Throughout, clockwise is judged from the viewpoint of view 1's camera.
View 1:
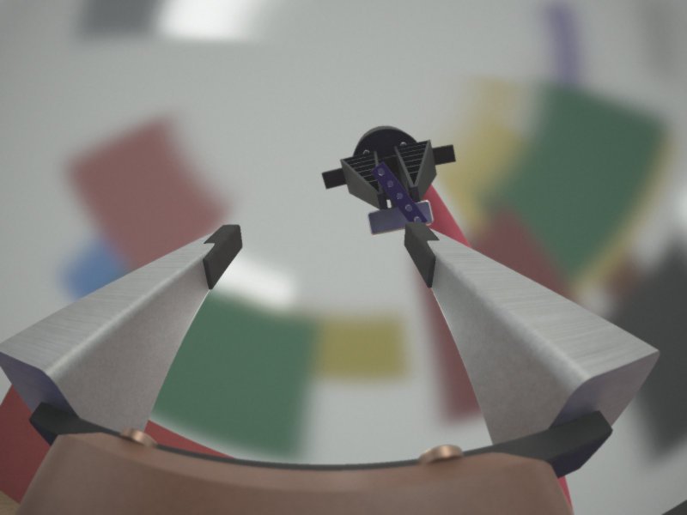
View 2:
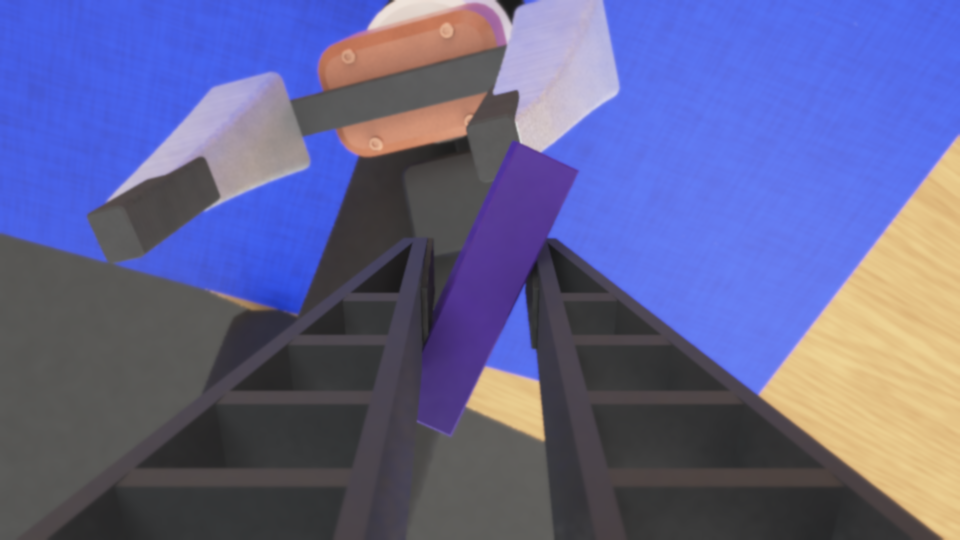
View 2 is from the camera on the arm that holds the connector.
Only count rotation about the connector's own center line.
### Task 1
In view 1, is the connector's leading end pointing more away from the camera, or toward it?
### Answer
toward

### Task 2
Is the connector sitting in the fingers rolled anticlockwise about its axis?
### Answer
yes

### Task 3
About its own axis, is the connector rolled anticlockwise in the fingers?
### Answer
yes
